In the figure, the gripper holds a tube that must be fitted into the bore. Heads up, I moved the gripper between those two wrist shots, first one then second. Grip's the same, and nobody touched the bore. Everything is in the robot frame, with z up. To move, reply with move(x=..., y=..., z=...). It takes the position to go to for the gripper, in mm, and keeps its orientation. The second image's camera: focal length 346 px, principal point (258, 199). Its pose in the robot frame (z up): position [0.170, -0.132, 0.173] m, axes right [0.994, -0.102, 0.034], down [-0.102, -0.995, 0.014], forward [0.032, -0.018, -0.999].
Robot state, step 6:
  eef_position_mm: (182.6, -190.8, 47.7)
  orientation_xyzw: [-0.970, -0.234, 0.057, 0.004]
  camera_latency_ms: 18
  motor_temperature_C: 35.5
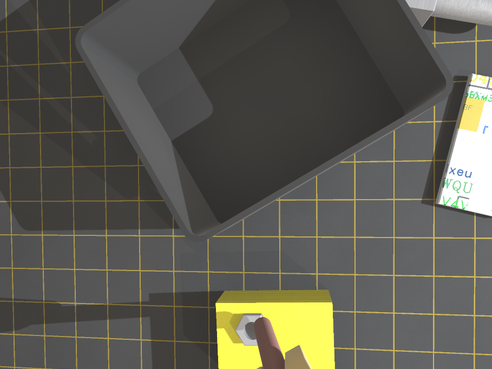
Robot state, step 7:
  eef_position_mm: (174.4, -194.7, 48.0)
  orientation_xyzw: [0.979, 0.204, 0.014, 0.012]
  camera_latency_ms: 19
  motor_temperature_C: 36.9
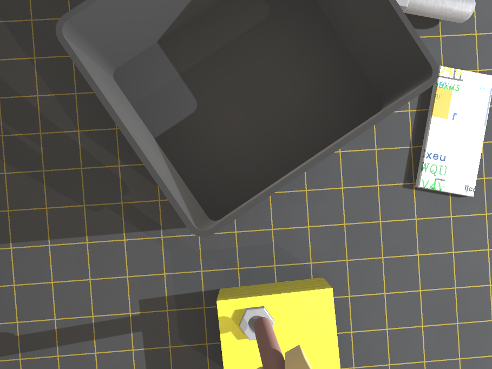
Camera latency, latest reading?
19 ms
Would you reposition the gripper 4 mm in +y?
move(x=174.4, y=-190.7, z=48.0)
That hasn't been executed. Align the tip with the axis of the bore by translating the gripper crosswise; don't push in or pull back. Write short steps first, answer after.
Now at (174.4, -194.7, 48.0)
Move by (-2.5, -1.3, 0.0)
x: 174.4 - 2.5 = 171.9
y: -194.7 - 1.3 = -196.0
z: 48.0 + 0.0 = 48.0
Answer: move(x=171.9, y=-196.0, z=48.0)
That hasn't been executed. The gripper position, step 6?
(182.6, -190.8, 47.7)
